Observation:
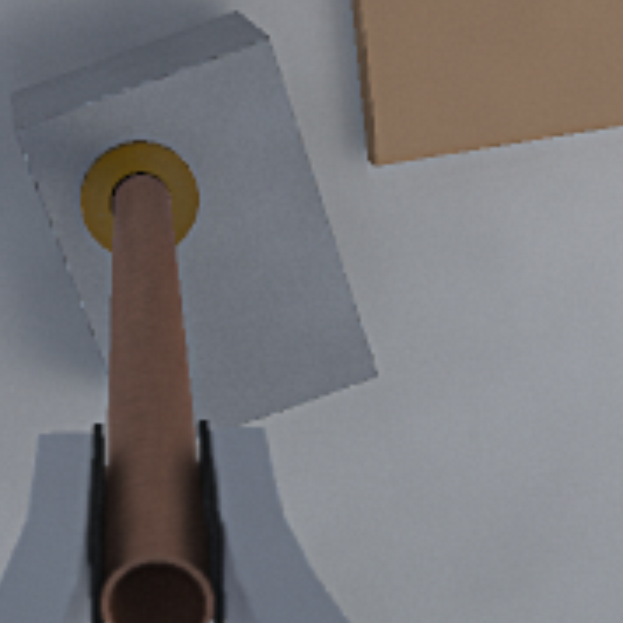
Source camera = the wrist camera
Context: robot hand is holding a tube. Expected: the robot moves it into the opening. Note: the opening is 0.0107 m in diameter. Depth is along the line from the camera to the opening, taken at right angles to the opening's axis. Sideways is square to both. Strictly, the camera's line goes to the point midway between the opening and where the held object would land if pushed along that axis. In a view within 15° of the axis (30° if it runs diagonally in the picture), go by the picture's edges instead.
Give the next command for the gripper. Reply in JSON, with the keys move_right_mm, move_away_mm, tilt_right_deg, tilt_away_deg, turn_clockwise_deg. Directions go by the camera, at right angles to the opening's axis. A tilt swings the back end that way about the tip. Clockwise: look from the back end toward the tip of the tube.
{"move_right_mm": -0.3, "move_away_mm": 3.6, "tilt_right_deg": 5, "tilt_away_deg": 1, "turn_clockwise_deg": 0}
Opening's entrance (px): (140, 201)
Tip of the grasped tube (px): (142, 202)
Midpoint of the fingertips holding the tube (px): (152, 462)
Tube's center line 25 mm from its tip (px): (144, 251)
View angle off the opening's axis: 17°
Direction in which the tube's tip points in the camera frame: [0.03, -0.26, 0.96]
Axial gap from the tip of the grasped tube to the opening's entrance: 12.3 mm
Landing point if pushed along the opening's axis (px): (134, 182)
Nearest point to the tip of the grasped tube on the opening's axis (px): (148, 222)
